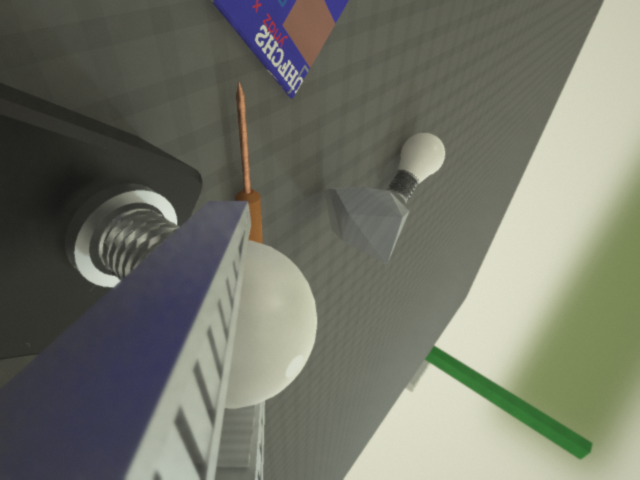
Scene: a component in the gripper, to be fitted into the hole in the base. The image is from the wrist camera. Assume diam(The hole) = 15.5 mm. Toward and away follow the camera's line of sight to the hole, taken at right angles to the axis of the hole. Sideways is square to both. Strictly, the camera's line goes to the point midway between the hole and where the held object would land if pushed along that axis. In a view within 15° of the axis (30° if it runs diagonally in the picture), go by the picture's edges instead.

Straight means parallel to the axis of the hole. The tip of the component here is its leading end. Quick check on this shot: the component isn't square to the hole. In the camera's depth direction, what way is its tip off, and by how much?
Away from the camera, 4.4°

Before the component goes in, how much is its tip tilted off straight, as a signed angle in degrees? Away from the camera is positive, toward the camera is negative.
+4.4°

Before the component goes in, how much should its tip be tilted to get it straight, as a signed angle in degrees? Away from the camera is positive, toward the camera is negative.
-4.4°
